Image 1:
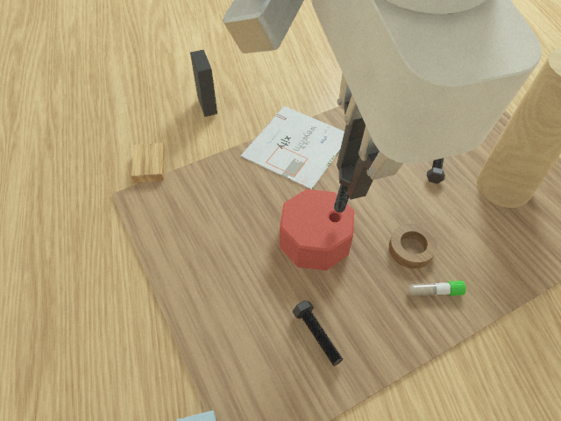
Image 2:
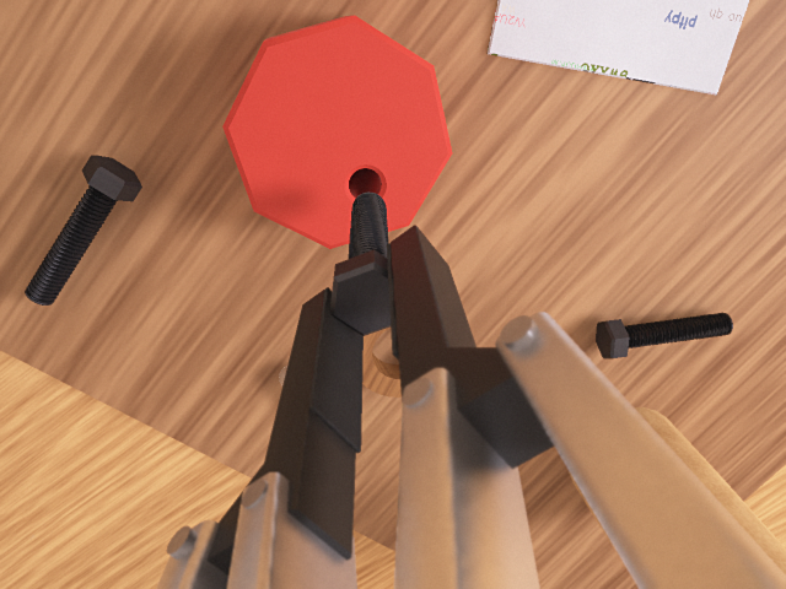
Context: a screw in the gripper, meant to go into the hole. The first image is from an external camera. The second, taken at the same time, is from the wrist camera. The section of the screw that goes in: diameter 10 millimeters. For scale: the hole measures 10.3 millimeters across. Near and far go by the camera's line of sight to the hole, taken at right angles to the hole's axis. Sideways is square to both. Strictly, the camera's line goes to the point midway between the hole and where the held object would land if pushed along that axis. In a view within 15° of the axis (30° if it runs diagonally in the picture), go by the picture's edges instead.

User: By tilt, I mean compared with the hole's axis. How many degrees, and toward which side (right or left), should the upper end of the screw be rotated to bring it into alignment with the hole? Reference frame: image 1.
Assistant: 4° to the left

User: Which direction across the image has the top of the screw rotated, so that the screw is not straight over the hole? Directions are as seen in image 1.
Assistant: Right
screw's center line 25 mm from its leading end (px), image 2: [368, 243]
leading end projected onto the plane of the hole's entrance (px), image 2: [363, 194]

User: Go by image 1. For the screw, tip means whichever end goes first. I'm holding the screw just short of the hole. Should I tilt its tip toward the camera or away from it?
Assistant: Toward the camera.

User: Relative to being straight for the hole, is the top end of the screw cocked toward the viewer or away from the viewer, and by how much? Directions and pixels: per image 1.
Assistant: Toward the viewer, 8°
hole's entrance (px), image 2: [365, 185]
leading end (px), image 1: [339, 207]
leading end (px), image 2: [369, 207]
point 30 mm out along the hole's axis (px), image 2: [378, 213]
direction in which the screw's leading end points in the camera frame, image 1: [-0.05, 0.46, 0.89]
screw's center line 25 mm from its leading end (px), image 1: [344, 193]

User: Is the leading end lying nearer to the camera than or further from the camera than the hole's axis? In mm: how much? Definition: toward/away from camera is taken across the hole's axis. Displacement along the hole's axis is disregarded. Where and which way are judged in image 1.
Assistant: 1.1 mm nearer

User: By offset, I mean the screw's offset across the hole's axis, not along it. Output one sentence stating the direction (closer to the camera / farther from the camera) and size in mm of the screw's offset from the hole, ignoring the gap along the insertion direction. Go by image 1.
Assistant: The screw is 1.1 mm closer to the camera.
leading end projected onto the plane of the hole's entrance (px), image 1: [337, 218]
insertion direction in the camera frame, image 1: [-0.01, 0.58, 0.81]
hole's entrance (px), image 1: [334, 216]
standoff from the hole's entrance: 15.4 mm
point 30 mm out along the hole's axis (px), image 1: [338, 195]

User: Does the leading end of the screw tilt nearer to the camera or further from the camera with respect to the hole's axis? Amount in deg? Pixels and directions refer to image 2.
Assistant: 2 deg nearer

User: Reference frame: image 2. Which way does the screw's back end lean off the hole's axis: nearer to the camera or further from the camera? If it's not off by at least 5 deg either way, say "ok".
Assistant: ok
